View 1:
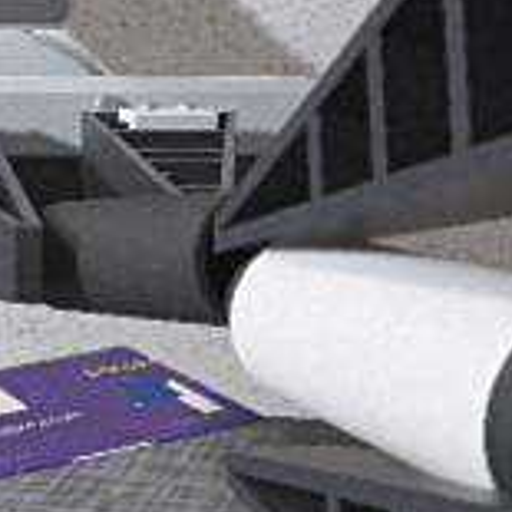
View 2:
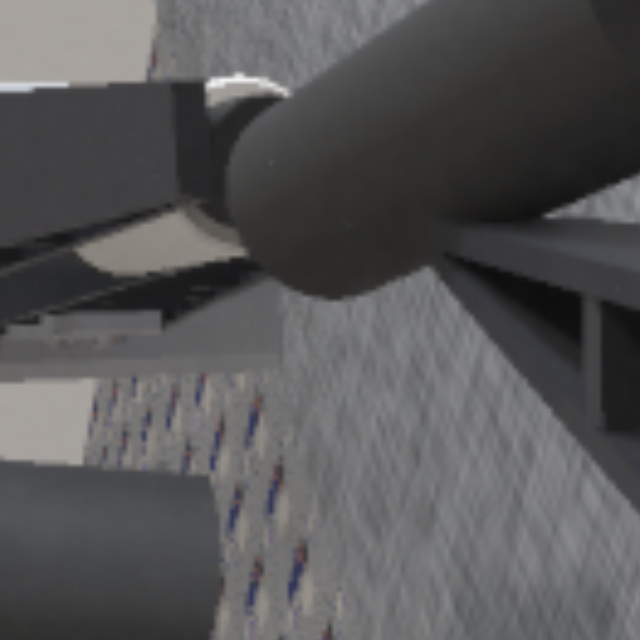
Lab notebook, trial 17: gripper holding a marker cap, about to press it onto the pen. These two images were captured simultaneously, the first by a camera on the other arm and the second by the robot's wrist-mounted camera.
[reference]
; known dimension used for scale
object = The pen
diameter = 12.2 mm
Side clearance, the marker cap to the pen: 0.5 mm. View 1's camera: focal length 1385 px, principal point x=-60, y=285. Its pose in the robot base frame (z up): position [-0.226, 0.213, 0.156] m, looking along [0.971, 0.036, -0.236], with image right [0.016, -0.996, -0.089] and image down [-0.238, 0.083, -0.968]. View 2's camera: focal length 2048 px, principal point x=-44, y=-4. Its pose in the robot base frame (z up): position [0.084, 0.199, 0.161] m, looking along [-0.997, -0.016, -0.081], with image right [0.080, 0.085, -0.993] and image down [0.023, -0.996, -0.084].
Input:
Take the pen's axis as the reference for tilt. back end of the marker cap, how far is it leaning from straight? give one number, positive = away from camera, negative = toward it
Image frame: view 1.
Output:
-7°

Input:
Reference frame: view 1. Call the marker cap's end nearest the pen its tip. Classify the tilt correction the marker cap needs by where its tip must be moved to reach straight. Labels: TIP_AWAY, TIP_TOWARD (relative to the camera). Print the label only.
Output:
TIP_TOWARD

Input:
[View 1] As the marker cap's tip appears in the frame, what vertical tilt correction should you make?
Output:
Tip tilted down

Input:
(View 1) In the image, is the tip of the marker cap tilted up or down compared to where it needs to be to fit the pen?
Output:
up

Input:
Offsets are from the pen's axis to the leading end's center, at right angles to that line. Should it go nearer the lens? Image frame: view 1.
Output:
Yes

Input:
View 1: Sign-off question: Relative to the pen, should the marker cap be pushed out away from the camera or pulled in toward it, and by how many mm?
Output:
In toward the camera, 4.2 mm
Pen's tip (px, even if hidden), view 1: x=256, y=296
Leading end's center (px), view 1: x=255, y=259
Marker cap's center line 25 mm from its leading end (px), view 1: x=149, y=257
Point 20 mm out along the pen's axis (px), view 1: x=187, y=271
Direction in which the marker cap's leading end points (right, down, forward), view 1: [0.34, 0.02, -0.94]
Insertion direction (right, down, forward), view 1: [0.18, 0.14, -0.97]
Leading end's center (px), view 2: x=320, y=198
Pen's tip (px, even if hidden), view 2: x=291, y=149
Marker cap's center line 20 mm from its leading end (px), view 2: x=445, y=129
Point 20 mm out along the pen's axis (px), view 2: x=379, y=121
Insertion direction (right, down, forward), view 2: [-0.17, 0.18, 0.97]
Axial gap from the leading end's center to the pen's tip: 12.5 mm
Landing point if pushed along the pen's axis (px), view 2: x=269, y=211
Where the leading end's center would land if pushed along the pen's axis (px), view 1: x=303, y=273

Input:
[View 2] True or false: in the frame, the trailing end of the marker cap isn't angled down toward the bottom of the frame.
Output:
True

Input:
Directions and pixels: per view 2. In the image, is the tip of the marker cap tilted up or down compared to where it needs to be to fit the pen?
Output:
down
